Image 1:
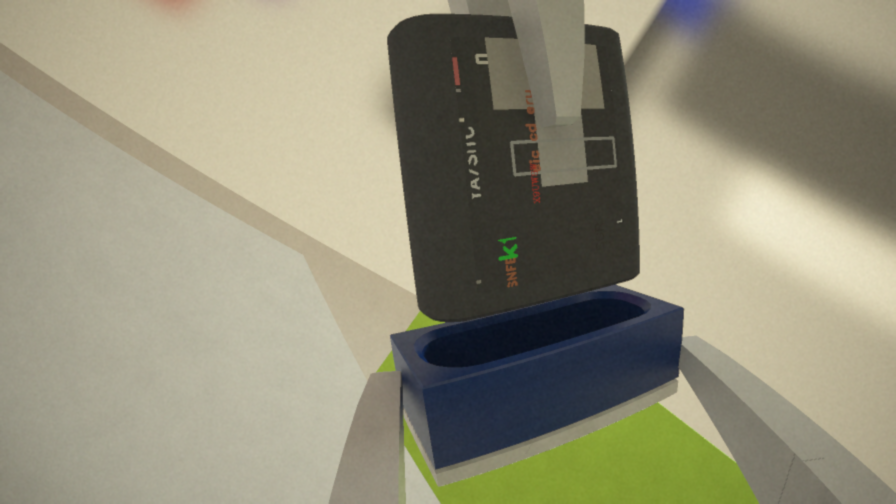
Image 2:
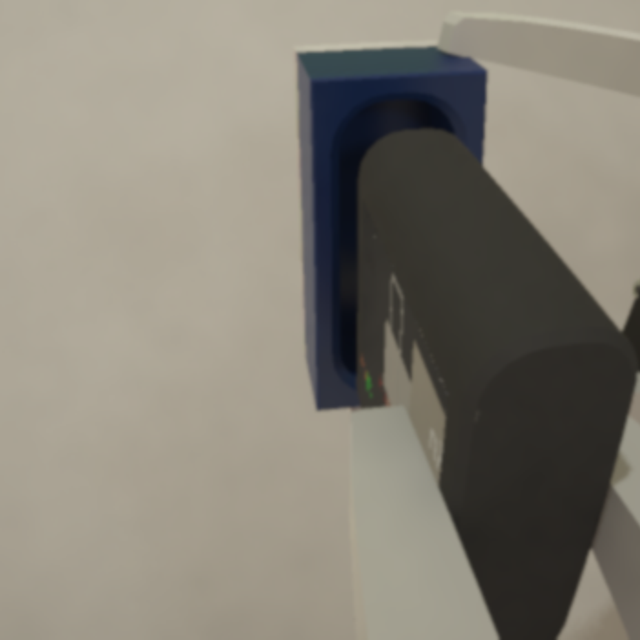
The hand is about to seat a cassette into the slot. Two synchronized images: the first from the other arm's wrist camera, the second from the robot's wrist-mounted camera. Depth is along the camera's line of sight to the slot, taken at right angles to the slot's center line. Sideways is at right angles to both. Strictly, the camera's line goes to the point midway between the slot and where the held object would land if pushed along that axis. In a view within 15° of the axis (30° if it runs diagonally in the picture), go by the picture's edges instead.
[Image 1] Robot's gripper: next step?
It's lined up and straight, so push it straight in.
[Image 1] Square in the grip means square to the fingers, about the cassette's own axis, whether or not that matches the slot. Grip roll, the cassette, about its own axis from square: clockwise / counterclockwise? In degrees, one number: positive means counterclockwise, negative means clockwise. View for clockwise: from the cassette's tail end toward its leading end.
0
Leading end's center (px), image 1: [537, 291]
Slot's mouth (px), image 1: [541, 323]
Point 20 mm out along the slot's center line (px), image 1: [535, 233]
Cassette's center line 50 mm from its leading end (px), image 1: [515, 55]
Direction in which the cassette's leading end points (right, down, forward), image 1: [0.11, 0.98, 0.18]
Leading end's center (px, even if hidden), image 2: [410, 282]
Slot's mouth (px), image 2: [397, 257]
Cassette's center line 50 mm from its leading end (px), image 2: [510, 506]
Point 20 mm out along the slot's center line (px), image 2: [428, 321]
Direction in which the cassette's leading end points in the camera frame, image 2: [-0.07, -0.37, 0.93]
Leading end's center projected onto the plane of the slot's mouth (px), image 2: [400, 260]
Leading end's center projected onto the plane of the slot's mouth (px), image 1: [539, 324]
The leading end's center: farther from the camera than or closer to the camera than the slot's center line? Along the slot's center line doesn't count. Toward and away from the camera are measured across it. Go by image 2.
Farther
